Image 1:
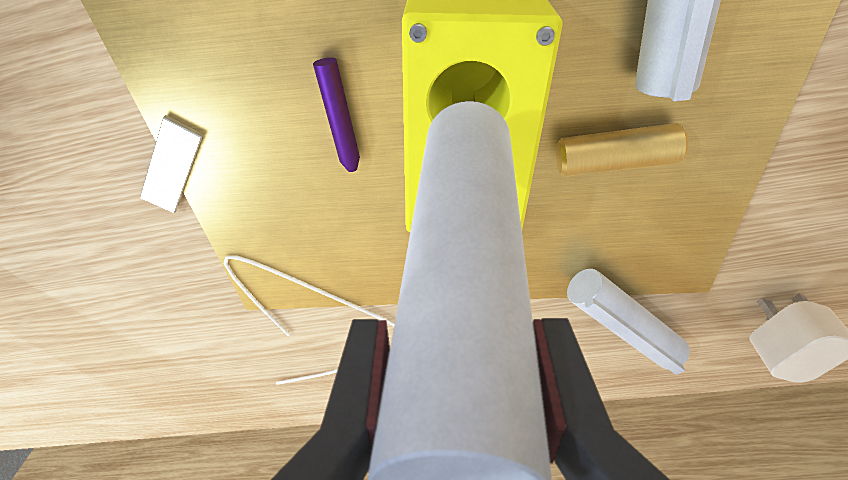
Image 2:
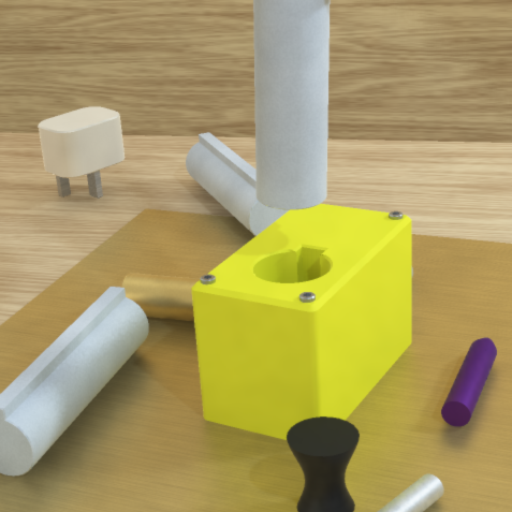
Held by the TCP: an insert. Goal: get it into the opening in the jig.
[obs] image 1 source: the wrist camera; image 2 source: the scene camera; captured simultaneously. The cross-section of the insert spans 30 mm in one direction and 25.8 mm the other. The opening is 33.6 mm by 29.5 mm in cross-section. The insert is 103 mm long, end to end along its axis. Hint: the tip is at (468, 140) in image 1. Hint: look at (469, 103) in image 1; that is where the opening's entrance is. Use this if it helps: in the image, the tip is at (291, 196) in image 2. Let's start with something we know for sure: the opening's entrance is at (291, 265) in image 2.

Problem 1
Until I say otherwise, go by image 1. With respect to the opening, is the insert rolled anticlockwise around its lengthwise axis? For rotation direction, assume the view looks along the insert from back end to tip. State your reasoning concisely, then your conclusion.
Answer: Across its tip, its midline runs from (429, 139) to (508, 140)
Matched to the opening, that would run from (429, 138) to (507, 142)
So it's rolled about 2° anticlockwise
=> yes
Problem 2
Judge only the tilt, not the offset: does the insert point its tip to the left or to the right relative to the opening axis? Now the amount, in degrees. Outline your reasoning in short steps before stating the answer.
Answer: Tip at (468, 140)
50 mm back along its center line: (465, 245)
If it were straight, that would be at (476, 245)
The difference has a component of 11.4 px to the left
At about 4.39 px/mm, that's 11.4 / 4.39 = 2.6 mm
Its back end leans asin(2.6 / 50) = 3° that way, so its tip points to the right
=> right, 3 deg
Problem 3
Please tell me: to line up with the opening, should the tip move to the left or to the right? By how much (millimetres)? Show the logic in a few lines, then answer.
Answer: Tip at (468, 140), opening at (469, 103)
Gap along the axis ≈ 28.0 mm
Pushed straight in, it lands at (465, 103)
Its miss has a component of 3.9 px to the left
Scale that way ≈ 2.79 px/mm
Offset = 3.9 / 2.79 = 1.4 mm
=> right, 1.4 mm
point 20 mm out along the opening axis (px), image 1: (471, 128)
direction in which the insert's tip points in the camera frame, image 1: [0.09, -0.65, 0.75]
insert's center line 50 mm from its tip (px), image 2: (291, 62)
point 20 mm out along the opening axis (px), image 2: (289, 216)
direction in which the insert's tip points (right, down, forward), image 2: [0.03, 0.88, 0.47]
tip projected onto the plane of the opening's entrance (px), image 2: (294, 266)
